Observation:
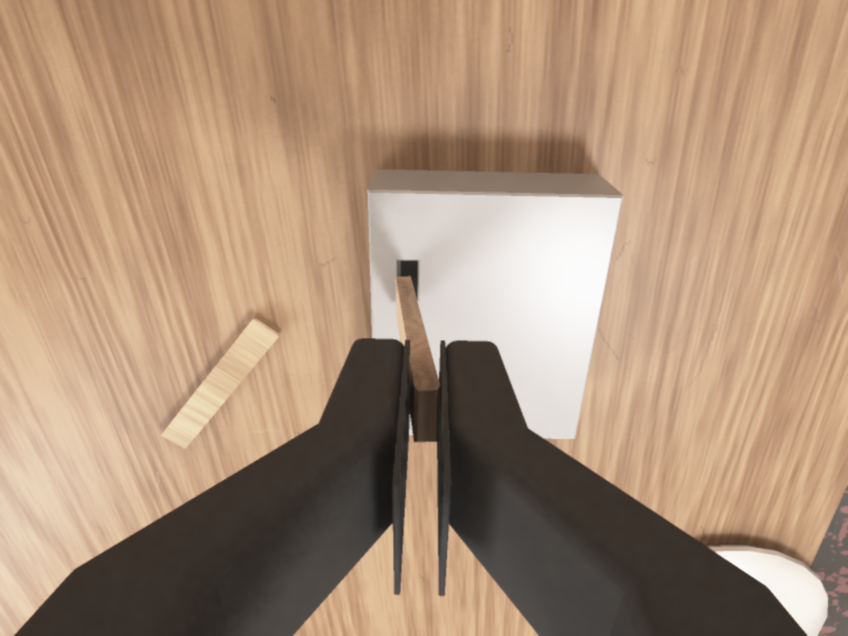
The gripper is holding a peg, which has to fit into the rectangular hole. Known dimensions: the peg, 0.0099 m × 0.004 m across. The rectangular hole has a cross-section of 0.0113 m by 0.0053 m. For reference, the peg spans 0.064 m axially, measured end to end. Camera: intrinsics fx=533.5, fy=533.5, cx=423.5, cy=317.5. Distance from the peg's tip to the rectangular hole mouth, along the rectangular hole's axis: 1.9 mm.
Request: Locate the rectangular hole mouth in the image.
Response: (407, 280)
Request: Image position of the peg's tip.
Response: (403, 293)
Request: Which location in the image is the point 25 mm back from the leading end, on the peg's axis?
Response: (409, 326)
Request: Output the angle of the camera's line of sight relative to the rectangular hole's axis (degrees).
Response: 24
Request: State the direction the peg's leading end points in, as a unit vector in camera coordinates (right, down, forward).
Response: [-0.09, -0.33, 0.94]
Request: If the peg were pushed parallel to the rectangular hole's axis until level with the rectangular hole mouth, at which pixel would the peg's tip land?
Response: (403, 290)
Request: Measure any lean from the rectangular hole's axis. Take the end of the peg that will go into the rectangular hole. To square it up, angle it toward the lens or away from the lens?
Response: Toward the lens
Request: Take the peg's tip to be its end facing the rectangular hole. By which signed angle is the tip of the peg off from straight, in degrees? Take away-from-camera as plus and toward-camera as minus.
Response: +9°
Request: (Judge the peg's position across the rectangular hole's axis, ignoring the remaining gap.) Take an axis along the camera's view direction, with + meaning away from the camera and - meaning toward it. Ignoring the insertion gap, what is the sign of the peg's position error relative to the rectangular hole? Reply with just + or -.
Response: +
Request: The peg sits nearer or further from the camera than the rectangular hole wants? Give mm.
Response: Further, 3.2 mm.
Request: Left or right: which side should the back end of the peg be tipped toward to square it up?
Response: Left
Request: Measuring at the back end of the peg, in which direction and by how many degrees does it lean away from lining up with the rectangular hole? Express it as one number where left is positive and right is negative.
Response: -5°
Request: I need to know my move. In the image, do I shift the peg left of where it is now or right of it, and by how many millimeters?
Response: Right of it, 0.9 mm
